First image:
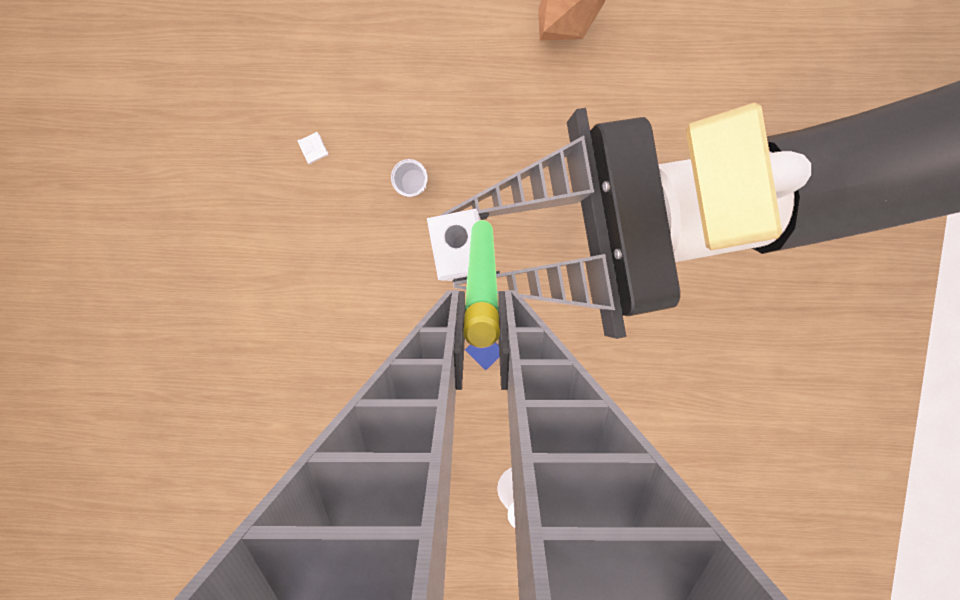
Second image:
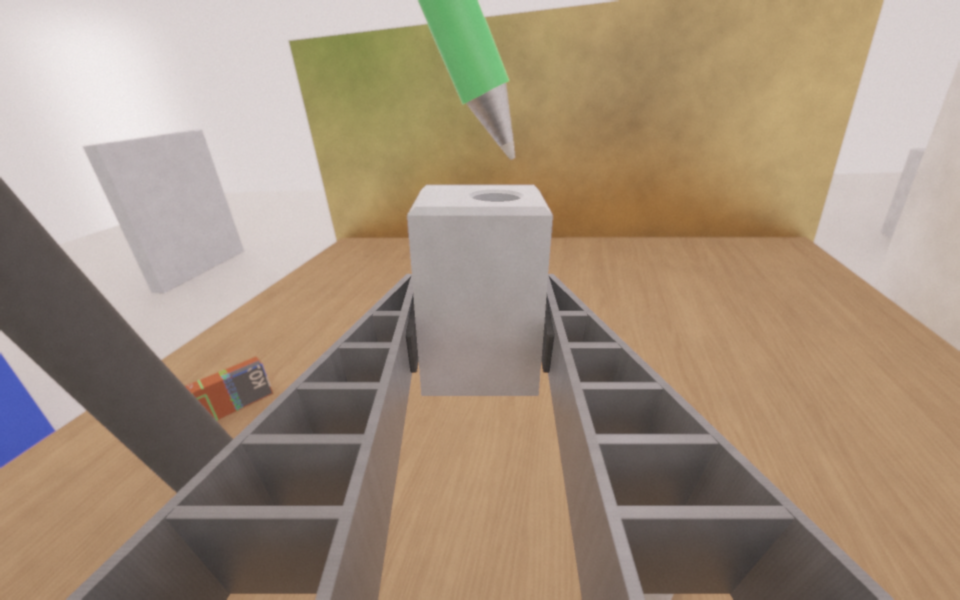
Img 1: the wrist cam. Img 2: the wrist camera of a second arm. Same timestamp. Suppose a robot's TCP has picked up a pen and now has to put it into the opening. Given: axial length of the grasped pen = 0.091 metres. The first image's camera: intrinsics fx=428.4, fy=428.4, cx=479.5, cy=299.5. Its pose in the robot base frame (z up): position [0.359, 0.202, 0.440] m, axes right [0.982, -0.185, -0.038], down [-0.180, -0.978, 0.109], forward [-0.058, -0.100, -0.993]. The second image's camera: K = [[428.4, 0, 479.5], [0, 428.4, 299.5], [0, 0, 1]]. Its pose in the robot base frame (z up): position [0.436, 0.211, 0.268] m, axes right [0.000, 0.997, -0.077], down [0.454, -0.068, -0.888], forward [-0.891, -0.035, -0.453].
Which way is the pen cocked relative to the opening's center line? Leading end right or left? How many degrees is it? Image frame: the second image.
24.9° right
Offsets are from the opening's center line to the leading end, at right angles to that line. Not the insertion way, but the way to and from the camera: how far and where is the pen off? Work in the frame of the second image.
12.8 mm too close to the camera
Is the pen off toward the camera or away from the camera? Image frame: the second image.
toward the camera
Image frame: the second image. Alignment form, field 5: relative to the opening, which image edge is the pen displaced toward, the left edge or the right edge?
Right edge
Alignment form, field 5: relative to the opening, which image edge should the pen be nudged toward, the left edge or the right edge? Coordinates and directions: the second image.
Left edge
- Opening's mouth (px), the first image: (455, 236)
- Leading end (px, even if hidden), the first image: (482, 222)
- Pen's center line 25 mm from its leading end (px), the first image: (481, 241)
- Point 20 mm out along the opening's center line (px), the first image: (450, 230)
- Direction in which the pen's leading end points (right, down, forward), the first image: [0.01, -0.45, 0.89]
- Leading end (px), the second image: (512, 158)
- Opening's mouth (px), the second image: (496, 195)
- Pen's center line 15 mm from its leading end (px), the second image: (477, 73)
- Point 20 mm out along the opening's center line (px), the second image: (498, 93)
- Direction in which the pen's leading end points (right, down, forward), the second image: [0.42, 0.82, 0.38]
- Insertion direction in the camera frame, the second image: [0.00, 0.89, 0.45]
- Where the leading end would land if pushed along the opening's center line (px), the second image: (510, 210)
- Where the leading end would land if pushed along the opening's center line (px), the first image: (483, 225)
